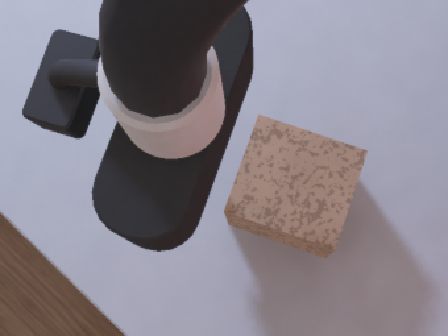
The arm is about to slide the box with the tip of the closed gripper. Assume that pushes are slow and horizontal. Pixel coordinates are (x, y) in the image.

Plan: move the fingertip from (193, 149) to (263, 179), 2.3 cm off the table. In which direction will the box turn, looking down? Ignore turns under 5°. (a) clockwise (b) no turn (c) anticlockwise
b
